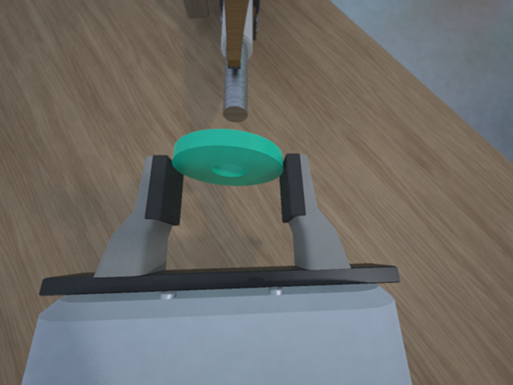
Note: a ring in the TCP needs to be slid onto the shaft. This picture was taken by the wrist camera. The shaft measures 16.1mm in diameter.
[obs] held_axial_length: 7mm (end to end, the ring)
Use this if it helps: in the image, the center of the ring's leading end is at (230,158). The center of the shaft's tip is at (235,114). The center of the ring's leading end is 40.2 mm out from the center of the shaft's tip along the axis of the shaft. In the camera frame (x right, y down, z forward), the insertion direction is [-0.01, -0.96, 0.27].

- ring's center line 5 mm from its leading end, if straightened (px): (230,167)
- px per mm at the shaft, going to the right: 1.6
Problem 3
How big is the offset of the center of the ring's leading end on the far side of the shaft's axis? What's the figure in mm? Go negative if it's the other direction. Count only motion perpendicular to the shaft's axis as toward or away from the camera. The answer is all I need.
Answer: -20.2
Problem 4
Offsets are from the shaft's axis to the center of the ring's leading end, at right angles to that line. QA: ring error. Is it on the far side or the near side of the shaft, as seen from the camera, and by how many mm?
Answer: Near side, 20.2 mm
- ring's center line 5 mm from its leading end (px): (229,167)
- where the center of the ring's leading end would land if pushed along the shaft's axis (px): (232,90)
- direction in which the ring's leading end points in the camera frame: [0.02, -0.97, 0.25]
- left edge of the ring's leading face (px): (176,154)
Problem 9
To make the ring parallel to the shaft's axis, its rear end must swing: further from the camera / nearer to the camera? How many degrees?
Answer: 1.5 degrees nearer
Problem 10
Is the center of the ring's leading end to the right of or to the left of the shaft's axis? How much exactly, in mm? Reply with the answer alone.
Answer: 2.1 mm left
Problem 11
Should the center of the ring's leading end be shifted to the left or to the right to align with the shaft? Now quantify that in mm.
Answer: 2.1 mm right
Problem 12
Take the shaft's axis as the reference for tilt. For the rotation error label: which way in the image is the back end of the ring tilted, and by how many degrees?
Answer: Left, 1.6°
